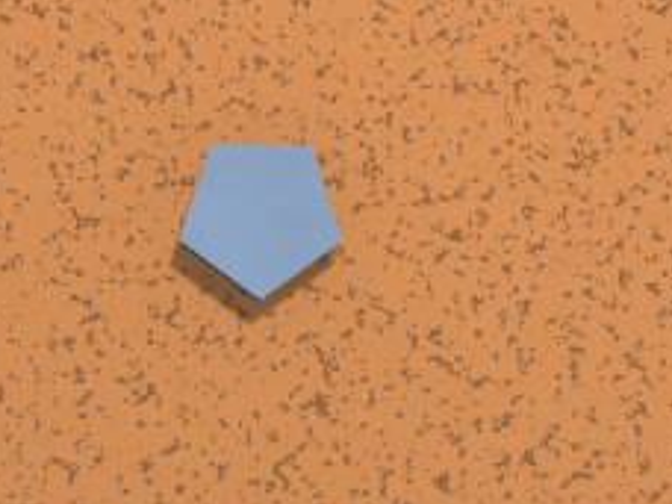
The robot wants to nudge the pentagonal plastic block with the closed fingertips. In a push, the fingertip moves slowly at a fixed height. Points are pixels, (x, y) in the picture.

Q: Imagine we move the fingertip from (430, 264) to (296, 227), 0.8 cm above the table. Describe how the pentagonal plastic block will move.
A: It slides along with almost no turn.

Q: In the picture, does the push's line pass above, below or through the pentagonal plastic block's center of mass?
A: Through it

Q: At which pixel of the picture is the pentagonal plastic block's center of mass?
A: (259, 216)

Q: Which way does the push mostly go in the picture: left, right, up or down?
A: left
